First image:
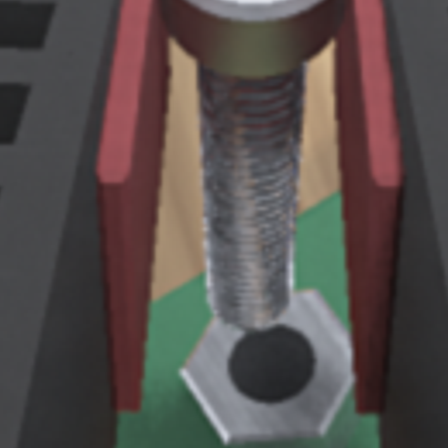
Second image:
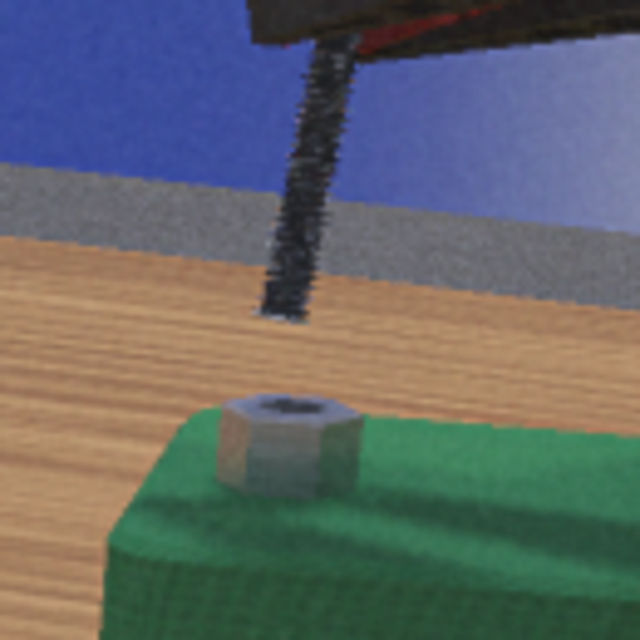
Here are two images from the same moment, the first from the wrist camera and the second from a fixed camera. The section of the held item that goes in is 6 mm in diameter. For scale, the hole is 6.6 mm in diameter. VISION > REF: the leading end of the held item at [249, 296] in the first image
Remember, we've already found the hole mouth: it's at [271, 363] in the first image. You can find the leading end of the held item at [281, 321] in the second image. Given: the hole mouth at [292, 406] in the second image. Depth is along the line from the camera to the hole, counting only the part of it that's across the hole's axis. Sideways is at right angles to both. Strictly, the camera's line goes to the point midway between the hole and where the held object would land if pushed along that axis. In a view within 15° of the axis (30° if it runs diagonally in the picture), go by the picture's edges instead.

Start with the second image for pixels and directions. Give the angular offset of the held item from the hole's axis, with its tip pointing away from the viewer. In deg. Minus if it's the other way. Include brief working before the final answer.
If it were straight, the held item would be seen about 80° from end-on
It's seen about 88° from end-on
Its top leans 88 - 80 = 8° away from the viewer, so its tip points toward the viewer
=> -8
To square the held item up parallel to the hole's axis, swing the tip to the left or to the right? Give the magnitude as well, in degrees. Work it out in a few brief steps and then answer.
Tip at [281, 321]
20 mm back along its center line: [323, 112]
If it were straight, that would be at [300, 111]
The difference has a component of 23.0 px to the right
At about 10.52 px/mm, that's 23.0 / 10.52 = 2.2 mm
Its top leans asin(2.2 / 20) = 6° that way, so its tip points to the left
=> Right, 6°
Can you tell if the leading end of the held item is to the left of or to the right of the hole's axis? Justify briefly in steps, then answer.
Tip at [281, 321], hole at [292, 406]
Gap along the axis ≈ 8.0 mm
Pushed straight in, it lands at [273, 403]
Its miss has a component of 19.2 px to the left
Scale that way ≈ 10.32 px/mm
Offset = 19.2 / 10.32 = 1.9 mm
=> Left
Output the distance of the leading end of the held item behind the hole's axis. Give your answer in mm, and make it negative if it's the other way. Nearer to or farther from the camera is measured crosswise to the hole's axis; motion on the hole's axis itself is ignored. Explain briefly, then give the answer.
The second image: tip at [281, 321], hole at [292, 406]
The first image: tip at [249, 296], hole at [271, 363]
Let g be the gap along the axis, d the offset away from the second image's camera, and s the offset to the right in the second image
s ≈ -1.9 mm
In the second image it looks 8.1 mm out along the axis: 0.98 g + 0.2 d = 8.1
In the first image it looks 0.6 mm across the axis (right is positive): 0.97 d + 0.24 s = 0.6
Solving: g = 8.0 mm, d = 1.1 mm
=> 1.1
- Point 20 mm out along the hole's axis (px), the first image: [219, 251]
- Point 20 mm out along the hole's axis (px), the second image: [311, 199]
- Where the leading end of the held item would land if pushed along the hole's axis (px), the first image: [268, 337]
